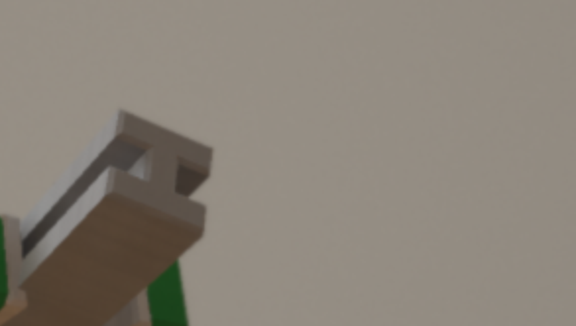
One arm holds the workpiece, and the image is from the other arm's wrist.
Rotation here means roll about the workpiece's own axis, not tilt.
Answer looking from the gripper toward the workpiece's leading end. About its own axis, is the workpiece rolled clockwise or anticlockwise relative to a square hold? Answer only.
Anticlockwise
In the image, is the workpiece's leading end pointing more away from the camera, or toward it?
Toward
